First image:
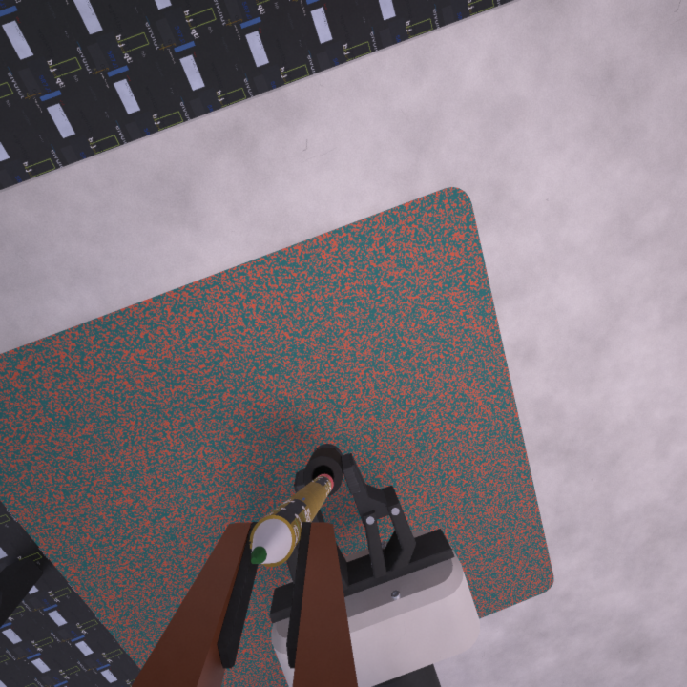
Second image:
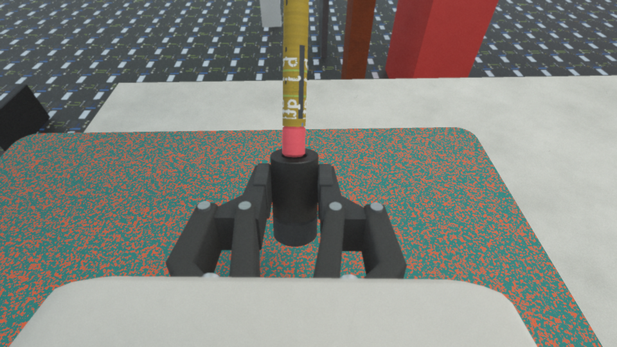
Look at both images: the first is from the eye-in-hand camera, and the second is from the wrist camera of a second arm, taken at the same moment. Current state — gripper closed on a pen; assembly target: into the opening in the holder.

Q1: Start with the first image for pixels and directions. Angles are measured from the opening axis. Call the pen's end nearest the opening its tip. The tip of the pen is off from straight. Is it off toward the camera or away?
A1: away
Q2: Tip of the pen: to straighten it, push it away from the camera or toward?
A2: Toward
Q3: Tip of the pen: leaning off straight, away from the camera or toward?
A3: Away
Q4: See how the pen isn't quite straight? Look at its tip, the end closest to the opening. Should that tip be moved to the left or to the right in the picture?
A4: Left
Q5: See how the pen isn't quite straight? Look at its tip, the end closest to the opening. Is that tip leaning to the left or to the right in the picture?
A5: Right
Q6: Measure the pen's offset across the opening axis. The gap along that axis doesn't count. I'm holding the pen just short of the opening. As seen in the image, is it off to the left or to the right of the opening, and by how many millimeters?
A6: To the right, 2 mm
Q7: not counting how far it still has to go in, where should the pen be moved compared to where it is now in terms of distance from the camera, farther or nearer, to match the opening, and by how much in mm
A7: nearer, 3 mm
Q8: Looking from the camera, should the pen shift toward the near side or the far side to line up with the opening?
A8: Near side
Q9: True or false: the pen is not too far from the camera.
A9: False
